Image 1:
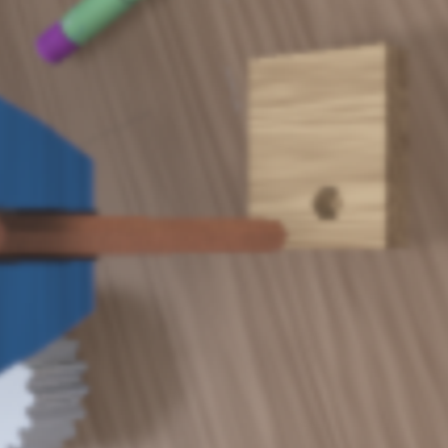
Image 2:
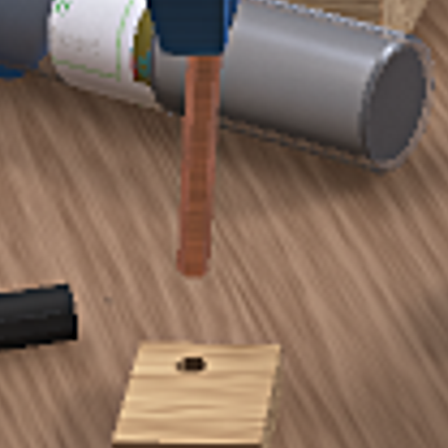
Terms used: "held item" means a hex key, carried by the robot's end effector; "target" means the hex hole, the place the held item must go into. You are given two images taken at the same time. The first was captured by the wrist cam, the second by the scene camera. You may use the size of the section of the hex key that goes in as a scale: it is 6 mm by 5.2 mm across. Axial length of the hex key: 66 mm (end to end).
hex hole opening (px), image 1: (327, 203)
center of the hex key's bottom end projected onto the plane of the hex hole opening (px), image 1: (324, 235)
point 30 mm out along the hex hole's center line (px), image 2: (179, 220)
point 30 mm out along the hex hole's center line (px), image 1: (233, 199)
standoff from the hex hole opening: 16.6 mm
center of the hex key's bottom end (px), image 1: (274, 235)
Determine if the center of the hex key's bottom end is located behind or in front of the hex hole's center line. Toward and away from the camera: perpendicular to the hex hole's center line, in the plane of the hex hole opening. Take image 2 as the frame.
behind
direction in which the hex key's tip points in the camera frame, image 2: [-0.08, 0.75, 0.65]
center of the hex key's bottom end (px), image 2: (192, 271)
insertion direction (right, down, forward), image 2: [0.03, 0.76, 0.64]
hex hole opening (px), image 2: (191, 365)
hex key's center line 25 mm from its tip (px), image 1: (171, 235)
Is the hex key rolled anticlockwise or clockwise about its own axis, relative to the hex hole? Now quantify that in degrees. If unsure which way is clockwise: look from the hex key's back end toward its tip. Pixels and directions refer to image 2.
Can't tell exactly from this view: probably between 7 degrees clockwise and 25 degrees anticlockwise. I'd look again from closer, or from another side.
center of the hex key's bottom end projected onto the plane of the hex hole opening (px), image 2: (198, 350)
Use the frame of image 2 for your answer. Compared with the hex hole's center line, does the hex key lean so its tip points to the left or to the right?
left
